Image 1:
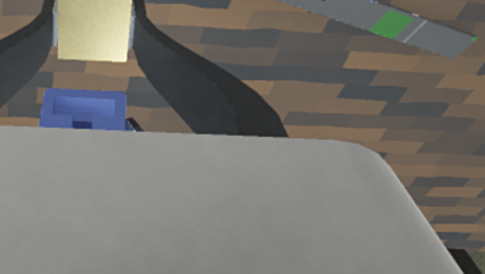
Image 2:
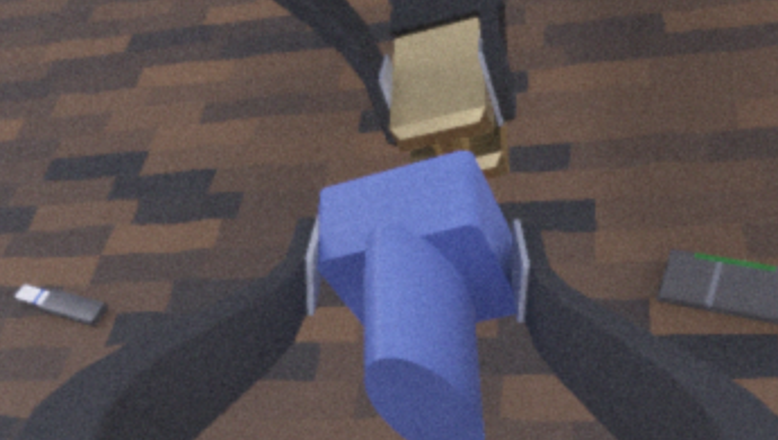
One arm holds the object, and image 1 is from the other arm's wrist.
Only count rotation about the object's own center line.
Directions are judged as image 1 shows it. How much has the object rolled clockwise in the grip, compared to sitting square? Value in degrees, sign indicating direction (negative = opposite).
21
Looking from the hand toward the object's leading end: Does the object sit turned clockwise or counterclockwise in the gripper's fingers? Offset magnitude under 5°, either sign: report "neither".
counterclockwise
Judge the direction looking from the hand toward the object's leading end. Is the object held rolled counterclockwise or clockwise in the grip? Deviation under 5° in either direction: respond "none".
counterclockwise
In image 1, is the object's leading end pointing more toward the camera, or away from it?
toward
